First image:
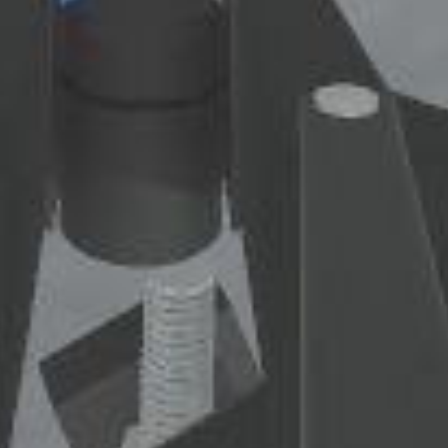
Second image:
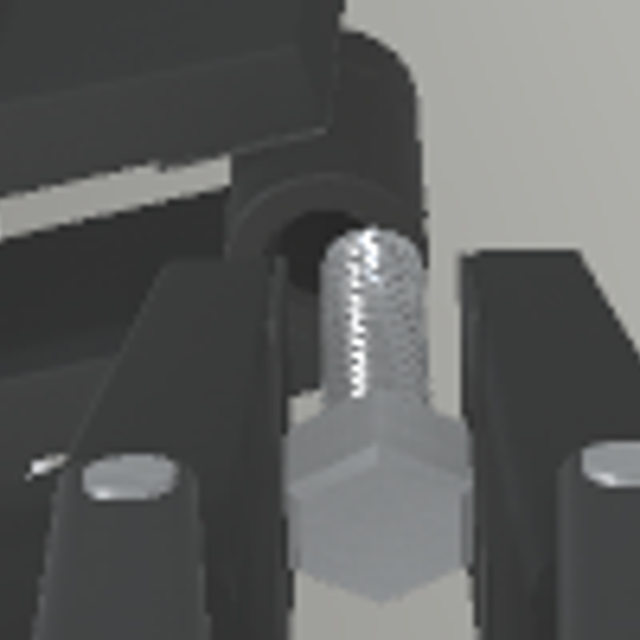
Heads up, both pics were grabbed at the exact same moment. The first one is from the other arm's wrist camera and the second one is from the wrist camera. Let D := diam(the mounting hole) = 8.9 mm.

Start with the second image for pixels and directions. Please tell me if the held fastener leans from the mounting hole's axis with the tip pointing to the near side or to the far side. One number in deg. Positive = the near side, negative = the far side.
0
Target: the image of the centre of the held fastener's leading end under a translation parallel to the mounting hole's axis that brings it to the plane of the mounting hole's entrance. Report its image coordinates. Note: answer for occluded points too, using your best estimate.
(370, 202)
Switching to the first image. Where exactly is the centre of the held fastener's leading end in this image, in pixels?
(180, 270)
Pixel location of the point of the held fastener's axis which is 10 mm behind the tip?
(178, 358)
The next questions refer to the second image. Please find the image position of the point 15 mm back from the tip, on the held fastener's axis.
(376, 400)
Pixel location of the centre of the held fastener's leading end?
(372, 266)
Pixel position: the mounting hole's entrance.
(326, 260)
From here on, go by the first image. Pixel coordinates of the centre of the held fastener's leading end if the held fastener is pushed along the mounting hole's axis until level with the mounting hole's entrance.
(181, 197)
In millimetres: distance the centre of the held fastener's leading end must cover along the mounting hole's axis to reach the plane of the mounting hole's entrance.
8 mm
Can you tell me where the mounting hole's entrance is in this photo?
(140, 223)
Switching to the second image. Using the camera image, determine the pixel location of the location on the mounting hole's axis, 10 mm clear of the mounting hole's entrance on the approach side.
(326, 341)
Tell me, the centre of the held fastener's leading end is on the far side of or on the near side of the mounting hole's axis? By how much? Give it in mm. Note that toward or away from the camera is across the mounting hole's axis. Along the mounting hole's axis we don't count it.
6 mm to the near side
